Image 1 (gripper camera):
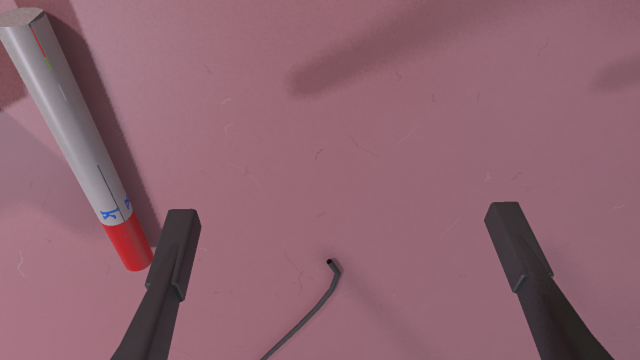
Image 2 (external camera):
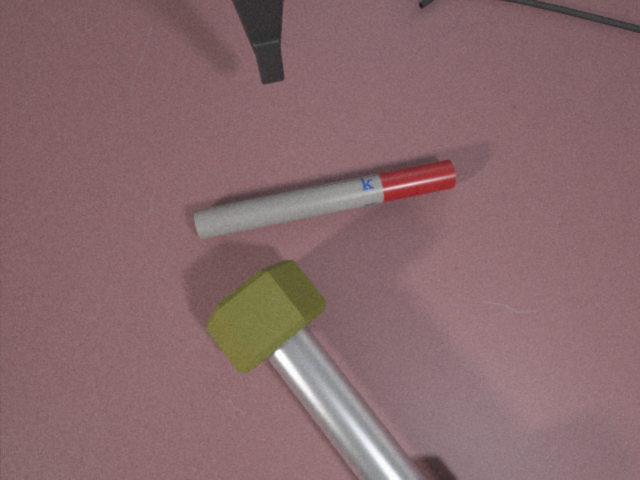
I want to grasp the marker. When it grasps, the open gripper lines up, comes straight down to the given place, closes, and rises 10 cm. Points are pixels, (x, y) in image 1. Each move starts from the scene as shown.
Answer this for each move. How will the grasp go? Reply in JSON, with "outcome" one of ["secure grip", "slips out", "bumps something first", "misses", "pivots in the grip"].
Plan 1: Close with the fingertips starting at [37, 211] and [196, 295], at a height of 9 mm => {"outcome": "slips out"}
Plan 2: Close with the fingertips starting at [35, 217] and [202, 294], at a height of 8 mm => {"outcome": "slips out"}
